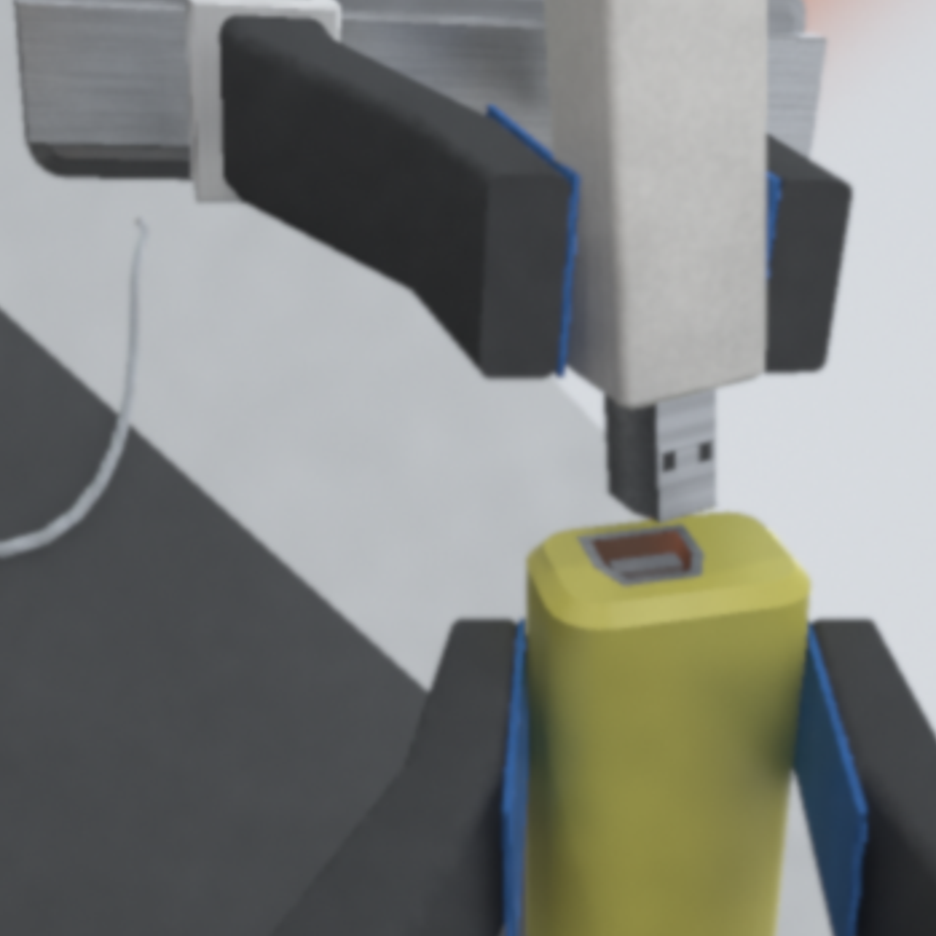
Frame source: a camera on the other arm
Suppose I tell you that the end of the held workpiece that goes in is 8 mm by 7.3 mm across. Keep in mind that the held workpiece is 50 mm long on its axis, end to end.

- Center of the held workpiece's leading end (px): (667, 500)
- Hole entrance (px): (646, 555)
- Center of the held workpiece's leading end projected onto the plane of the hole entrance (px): (664, 569)
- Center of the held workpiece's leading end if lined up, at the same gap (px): (648, 487)
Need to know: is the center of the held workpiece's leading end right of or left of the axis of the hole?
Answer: Right
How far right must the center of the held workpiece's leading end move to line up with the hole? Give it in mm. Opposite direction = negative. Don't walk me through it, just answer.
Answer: -1.7
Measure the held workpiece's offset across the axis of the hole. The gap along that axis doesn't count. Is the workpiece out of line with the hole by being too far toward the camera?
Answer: Yes
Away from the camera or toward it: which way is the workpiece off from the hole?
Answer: toward
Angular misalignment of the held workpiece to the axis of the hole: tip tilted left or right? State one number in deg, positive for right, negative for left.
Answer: 4
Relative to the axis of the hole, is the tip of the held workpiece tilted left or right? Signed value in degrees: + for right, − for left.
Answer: 4
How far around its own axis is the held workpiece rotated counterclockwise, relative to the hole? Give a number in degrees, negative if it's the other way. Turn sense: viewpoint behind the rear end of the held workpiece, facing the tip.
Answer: 11
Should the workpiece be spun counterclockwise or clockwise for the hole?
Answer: Clockwise
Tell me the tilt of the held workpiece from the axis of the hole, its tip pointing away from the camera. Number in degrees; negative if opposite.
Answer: 0
